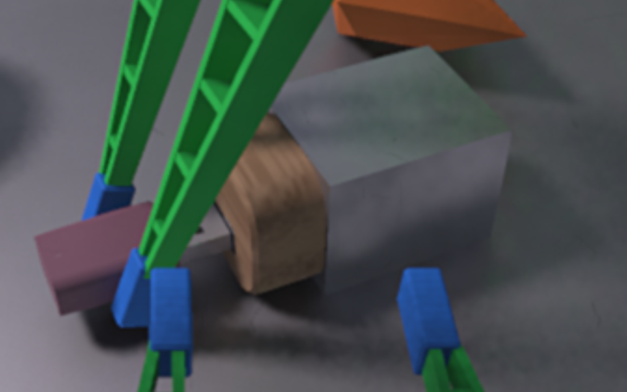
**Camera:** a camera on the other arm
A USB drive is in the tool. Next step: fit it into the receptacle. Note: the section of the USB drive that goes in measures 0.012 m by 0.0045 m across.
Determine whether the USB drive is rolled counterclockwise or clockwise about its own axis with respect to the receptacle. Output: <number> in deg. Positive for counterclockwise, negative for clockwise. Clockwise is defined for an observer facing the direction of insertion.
0
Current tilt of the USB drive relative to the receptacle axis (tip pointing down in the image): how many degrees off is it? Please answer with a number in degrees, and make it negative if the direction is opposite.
0
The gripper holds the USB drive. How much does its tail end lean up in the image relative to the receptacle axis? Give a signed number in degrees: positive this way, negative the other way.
0
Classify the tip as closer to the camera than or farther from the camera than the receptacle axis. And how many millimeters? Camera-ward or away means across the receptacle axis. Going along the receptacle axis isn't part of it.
0 mm
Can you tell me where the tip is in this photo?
[221, 222]
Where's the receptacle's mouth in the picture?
[221, 222]
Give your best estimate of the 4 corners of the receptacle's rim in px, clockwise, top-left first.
[209, 193], [233, 233], [234, 251], [211, 211]
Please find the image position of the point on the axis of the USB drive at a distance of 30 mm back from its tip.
[80, 265]
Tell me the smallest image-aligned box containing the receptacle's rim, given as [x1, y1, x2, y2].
[209, 193, 234, 251]
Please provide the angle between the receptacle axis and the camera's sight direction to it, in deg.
76 degrees
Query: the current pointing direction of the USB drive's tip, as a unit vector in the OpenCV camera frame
[0.94, -0.30, 0.17]
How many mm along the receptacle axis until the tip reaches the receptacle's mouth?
0 mm
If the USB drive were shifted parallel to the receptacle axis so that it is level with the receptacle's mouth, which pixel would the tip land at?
[221, 221]
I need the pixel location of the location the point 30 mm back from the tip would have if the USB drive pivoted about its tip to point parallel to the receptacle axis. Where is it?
[80, 266]
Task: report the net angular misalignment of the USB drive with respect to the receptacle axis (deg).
0 degrees
